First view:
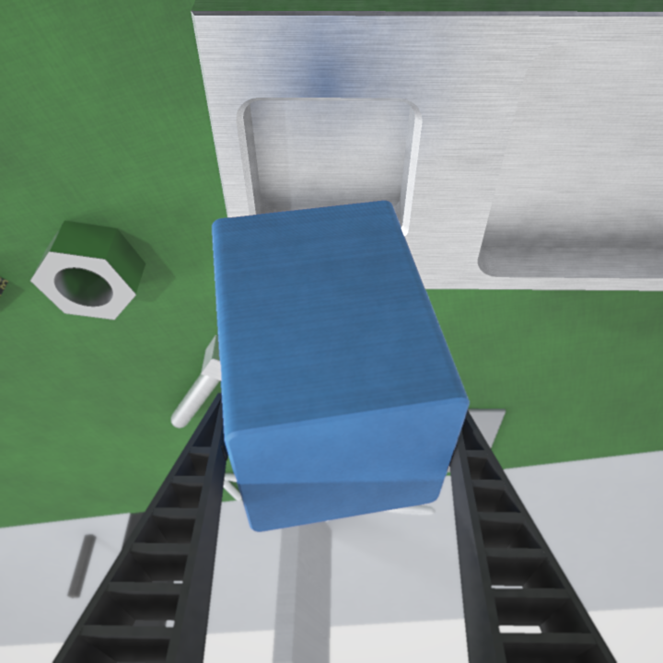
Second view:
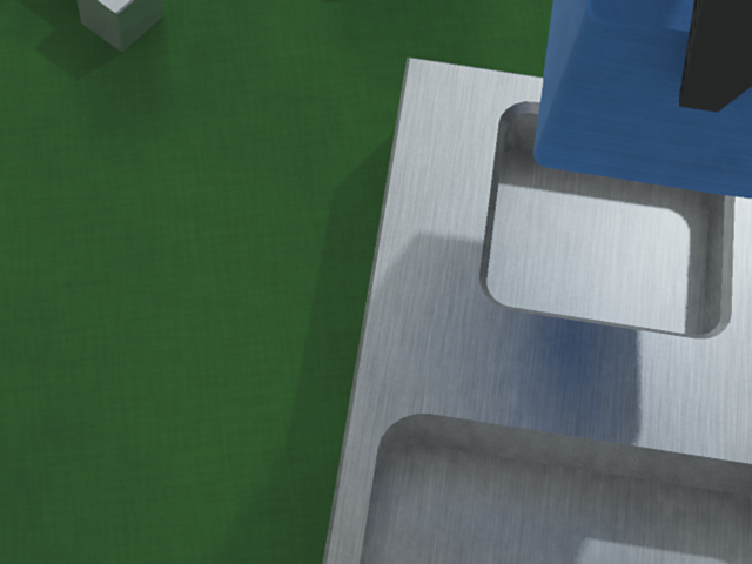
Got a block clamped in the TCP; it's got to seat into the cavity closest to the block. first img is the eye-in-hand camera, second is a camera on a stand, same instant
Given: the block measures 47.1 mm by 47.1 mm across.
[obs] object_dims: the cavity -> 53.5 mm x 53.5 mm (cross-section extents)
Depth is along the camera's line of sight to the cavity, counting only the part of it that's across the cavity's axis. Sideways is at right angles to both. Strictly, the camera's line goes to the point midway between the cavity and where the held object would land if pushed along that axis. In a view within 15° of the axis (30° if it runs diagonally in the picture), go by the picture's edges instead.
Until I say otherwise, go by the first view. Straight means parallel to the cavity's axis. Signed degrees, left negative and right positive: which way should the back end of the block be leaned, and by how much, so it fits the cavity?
-10.7°

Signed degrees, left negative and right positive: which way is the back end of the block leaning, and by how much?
+10.7°

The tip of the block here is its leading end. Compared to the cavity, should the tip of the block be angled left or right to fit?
Right.

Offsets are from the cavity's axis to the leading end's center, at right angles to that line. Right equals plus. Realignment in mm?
5.6 mm

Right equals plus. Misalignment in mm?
-5.6 mm
